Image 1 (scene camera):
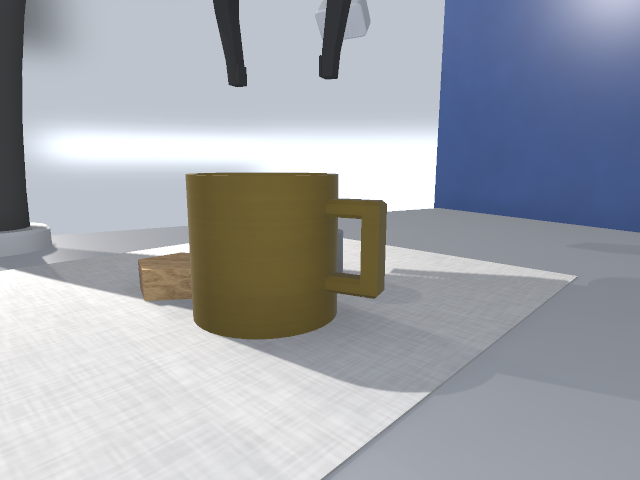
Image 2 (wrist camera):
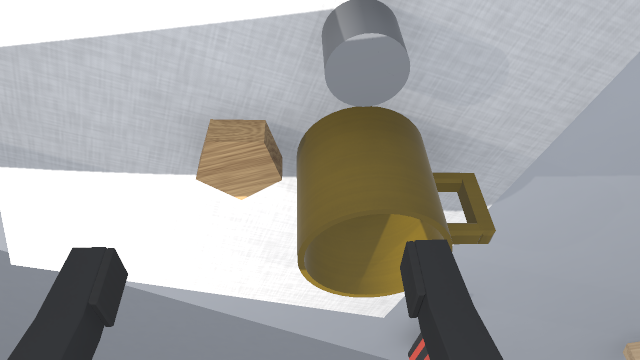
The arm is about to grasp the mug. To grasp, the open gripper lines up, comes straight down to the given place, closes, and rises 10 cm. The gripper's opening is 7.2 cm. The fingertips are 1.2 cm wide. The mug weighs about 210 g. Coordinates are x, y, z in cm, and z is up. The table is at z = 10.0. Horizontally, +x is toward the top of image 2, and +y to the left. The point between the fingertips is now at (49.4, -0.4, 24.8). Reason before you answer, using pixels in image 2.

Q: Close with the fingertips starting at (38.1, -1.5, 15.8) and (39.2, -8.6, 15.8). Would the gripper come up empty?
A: Open fingertips: (307, 235) and (434, 219)
Their height above the table: 5.8 cm
Way in: a finger hits the mug at (307, 272).
Answer: Yes
